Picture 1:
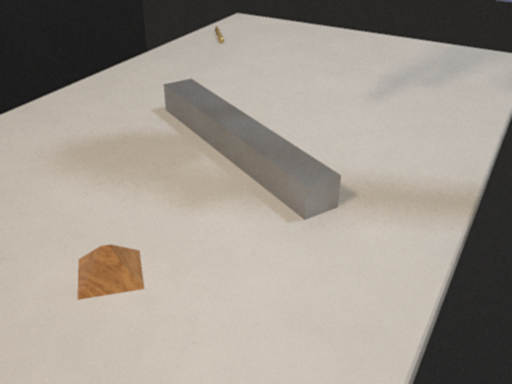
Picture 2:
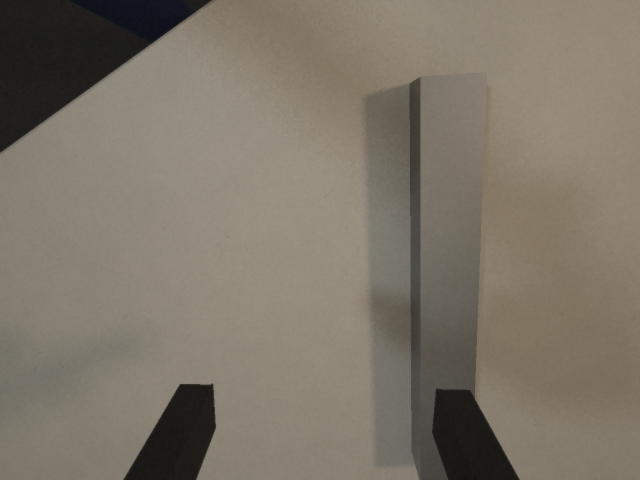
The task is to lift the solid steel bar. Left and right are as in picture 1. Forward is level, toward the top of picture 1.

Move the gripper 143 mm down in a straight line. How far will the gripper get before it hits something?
All the way
